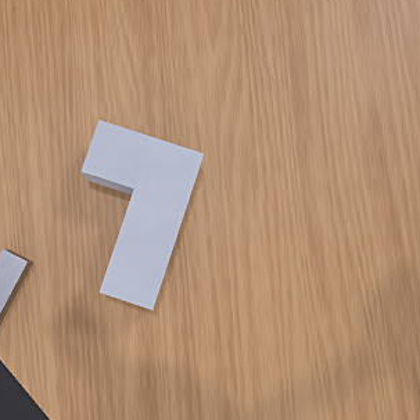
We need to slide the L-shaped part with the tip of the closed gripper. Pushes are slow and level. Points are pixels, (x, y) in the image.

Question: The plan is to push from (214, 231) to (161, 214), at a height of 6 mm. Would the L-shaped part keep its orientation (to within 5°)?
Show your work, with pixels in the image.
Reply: In the image, it goes mostly left.
The center of mass is at (143, 208).
The push's line passes through the center of mass.
Pushing left, through the center of mass, slides it with almost no turn.
Answer: Yes.
